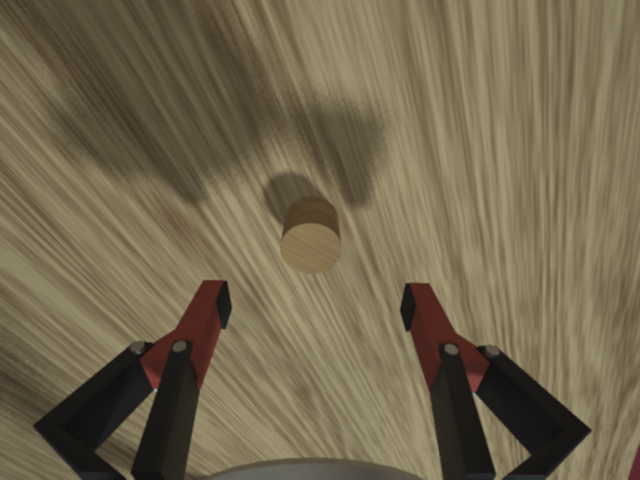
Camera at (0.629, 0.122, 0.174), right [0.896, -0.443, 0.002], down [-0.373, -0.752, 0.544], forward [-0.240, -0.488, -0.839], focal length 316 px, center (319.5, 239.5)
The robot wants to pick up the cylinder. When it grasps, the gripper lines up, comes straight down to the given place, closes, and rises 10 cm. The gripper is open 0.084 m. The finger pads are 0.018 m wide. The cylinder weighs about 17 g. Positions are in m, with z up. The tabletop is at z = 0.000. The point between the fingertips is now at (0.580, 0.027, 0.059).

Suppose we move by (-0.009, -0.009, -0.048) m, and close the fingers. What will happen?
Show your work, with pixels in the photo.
Open fingertips: (245, 256) and (376, 258)
Their height above the table: 0.010 m
Way in: clear.
The fingers overlap it by 0.022 m from their tips.
They only catch its edge, so the first finger pushes it aside.
Answer: A finger catches its edge, and pushes it aside.
